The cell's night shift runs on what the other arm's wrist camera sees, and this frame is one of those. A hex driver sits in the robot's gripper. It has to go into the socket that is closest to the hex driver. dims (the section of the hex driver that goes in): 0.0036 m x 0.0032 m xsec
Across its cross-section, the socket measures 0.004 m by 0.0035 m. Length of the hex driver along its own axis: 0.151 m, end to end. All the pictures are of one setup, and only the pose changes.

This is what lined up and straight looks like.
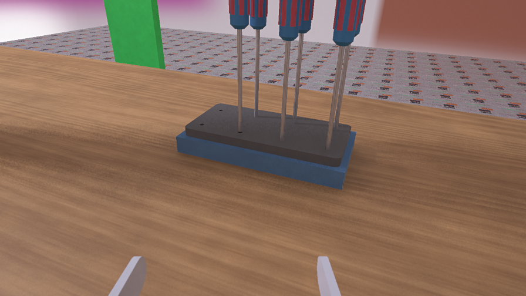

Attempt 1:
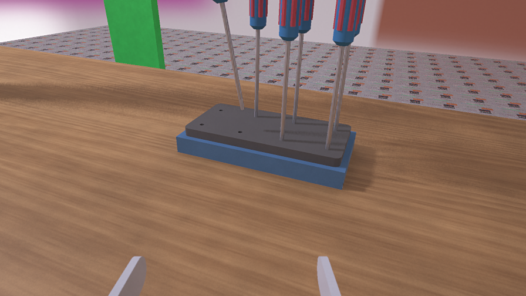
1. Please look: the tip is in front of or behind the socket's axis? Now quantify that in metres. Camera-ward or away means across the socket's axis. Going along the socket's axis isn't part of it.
0.005 m behind
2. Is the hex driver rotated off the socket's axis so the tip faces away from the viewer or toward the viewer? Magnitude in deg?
1° toward
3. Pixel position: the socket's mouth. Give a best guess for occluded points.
x=240, y=132

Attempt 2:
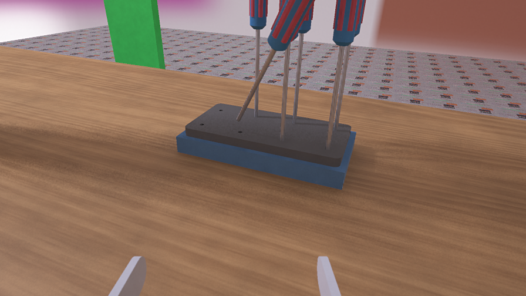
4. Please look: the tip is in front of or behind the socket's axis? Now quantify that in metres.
0.001 m behind
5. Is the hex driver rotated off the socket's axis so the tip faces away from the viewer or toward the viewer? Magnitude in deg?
31° away
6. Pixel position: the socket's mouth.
x=240, y=132

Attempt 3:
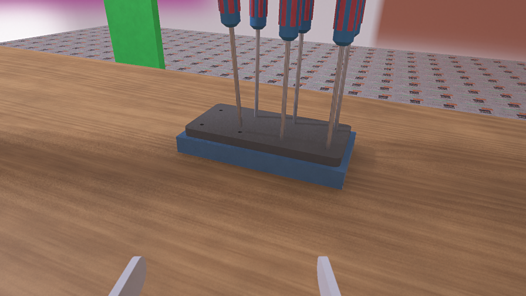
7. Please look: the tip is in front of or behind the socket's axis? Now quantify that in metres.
0.001 m behind
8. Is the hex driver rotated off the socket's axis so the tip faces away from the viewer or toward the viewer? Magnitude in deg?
8° away
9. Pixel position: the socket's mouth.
x=240, y=132

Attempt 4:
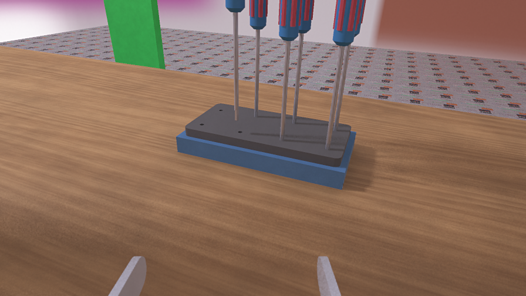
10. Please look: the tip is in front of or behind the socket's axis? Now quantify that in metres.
0.002 m in front
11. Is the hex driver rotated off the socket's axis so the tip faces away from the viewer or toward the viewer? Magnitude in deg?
0°
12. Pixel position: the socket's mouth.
x=240, y=132

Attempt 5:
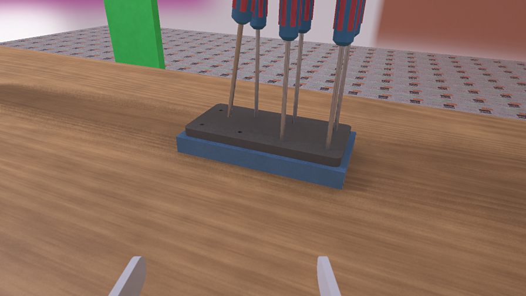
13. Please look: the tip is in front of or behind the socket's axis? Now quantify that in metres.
0.003 m behind
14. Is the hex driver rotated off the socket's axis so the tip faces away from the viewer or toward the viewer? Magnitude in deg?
19° away
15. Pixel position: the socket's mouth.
x=240, y=132
